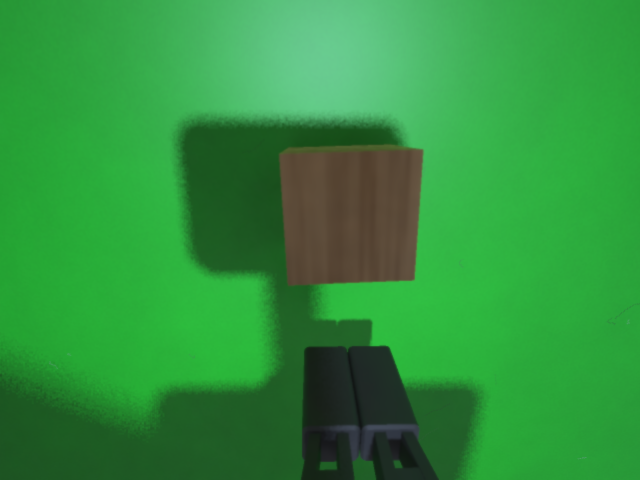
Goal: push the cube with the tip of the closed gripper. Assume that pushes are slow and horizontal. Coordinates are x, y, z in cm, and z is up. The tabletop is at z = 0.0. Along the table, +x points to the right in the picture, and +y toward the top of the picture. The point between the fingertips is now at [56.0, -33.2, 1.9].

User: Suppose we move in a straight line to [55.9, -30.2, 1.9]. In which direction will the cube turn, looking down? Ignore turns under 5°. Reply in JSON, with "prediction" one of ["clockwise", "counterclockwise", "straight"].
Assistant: {"prediction": "straight"}
